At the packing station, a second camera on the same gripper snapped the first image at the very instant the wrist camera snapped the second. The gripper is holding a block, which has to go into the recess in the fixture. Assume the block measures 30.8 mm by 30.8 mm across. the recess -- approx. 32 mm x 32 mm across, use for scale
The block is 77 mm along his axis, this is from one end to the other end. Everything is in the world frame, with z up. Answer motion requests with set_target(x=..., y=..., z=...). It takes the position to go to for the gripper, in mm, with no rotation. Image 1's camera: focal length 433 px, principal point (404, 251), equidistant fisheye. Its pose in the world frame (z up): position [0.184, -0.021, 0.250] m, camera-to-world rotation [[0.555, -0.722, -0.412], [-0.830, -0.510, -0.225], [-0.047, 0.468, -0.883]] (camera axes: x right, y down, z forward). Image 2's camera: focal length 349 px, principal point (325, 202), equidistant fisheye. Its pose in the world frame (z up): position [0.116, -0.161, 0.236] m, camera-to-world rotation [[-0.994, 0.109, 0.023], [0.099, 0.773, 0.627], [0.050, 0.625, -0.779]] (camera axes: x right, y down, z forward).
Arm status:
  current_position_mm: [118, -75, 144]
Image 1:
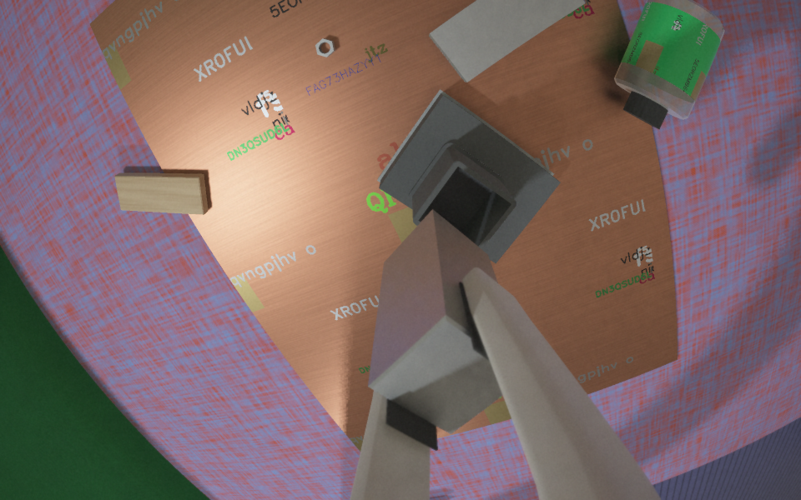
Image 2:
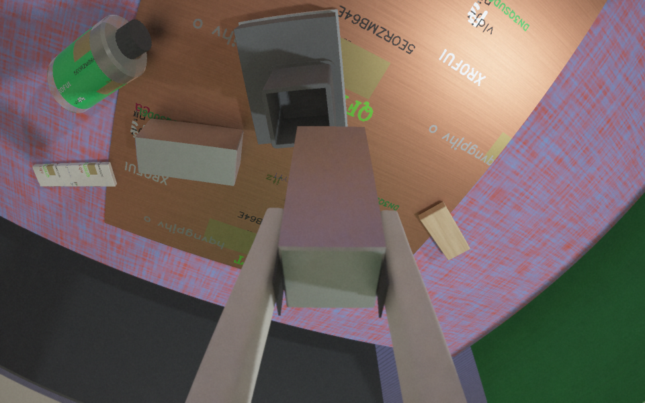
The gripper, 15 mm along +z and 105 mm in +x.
set_target(x=223, y=-75, z=159)

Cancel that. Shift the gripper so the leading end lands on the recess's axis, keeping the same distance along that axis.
set_target(x=135, y=-82, z=143)
